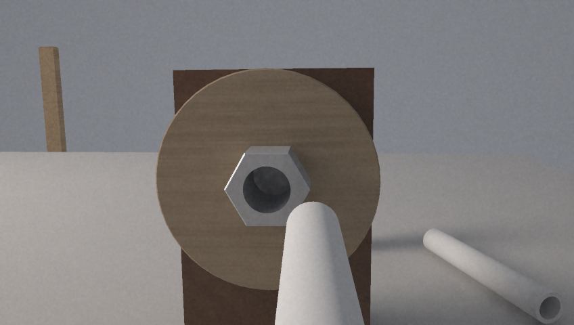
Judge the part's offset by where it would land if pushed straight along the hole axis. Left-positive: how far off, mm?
-12.6 mm

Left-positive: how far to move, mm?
12.6 mm

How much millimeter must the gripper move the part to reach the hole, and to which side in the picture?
12.6 mm to the left

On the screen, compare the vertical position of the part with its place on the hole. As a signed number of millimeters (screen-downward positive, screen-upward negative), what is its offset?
+4.9 mm

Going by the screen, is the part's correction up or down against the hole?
The correction is up on the screen.
